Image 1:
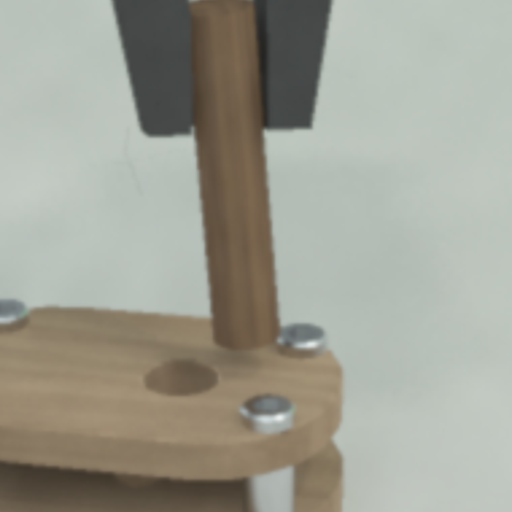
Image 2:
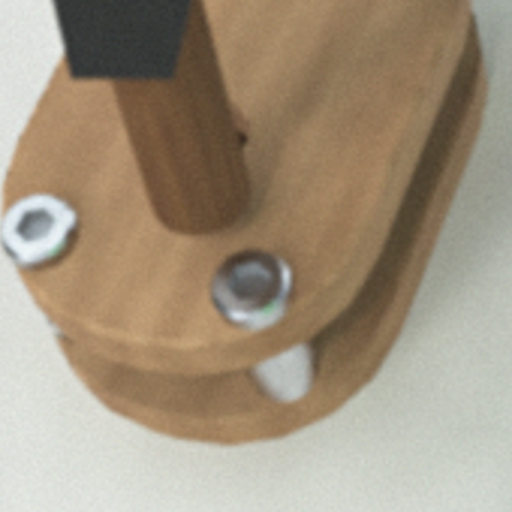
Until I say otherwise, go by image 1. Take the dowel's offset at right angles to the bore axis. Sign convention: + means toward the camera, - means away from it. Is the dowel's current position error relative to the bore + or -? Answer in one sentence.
The error is -.

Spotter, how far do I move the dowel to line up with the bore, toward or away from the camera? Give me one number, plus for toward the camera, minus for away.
+2 mm

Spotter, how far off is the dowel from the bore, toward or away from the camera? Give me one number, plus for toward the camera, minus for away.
-2 mm

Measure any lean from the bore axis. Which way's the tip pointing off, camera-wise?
Toward the camera.

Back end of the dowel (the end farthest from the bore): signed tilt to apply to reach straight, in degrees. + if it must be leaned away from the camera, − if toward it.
-2°

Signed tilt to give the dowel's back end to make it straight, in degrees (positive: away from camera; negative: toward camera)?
-2°

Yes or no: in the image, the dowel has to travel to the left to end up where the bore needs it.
Yes

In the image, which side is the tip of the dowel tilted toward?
Right

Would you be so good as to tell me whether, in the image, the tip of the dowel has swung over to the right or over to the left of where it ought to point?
It has swung 3° over to the right.

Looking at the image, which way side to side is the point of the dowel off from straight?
Right
